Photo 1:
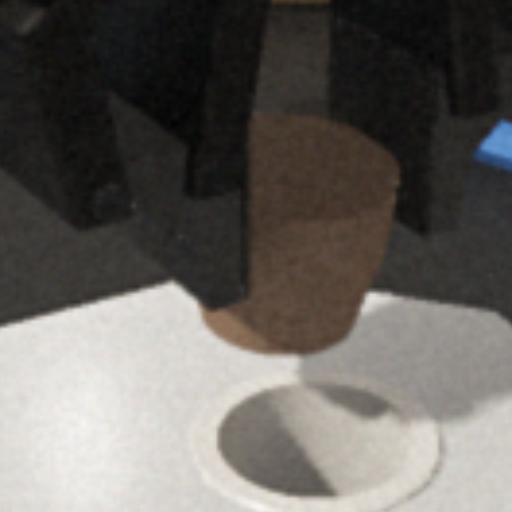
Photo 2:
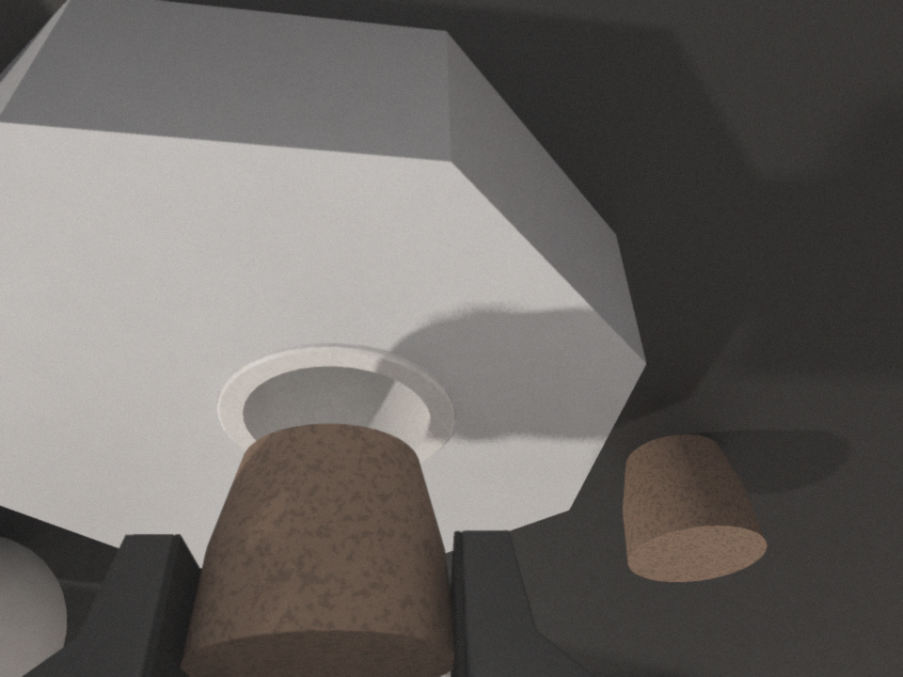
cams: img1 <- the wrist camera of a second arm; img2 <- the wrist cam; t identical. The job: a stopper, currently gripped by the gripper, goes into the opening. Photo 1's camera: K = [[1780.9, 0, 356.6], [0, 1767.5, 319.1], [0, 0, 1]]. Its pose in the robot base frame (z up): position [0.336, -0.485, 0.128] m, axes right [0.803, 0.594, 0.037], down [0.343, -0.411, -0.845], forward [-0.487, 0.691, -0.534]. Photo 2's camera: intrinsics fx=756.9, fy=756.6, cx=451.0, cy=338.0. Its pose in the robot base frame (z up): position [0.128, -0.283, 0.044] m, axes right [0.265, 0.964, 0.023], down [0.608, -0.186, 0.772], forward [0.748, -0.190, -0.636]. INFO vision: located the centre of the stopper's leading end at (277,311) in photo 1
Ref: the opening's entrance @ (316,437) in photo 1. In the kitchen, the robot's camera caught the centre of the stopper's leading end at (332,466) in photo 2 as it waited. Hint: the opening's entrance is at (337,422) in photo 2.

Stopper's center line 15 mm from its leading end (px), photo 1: (285,220)
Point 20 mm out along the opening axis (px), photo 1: (320,317)
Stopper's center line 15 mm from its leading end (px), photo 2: (326,586)
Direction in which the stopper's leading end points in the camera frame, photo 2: [-0.05, -0.81, 0.58]
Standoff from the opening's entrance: 14.3 mm
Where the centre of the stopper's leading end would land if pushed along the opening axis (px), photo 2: (340,375)
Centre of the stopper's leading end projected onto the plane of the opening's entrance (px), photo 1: (276,394)
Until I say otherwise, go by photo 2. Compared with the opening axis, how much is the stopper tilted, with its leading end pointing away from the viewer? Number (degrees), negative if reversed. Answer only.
-3
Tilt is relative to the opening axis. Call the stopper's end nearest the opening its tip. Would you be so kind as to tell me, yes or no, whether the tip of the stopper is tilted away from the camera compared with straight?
No
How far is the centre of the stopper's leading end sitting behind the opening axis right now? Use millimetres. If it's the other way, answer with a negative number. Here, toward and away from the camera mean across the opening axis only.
-11.9
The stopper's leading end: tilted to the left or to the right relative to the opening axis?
Left
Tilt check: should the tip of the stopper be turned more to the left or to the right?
right
